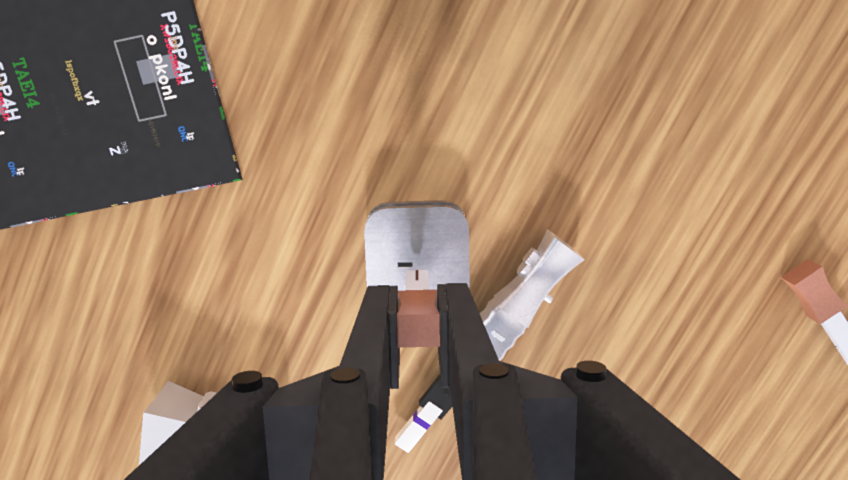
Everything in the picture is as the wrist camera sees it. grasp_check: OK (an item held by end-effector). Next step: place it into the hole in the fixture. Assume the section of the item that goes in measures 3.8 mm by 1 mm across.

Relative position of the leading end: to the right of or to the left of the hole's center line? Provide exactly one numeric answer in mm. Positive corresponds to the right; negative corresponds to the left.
+3
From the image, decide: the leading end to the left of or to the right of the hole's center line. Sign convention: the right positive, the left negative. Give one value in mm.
+3
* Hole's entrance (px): (405, 264)
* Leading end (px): (416, 268)
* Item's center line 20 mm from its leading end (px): (417, 291)
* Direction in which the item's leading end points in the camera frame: [-0.02, -0.26, 0.97]
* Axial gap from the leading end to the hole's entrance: 2 mm
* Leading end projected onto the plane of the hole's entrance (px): (416, 265)
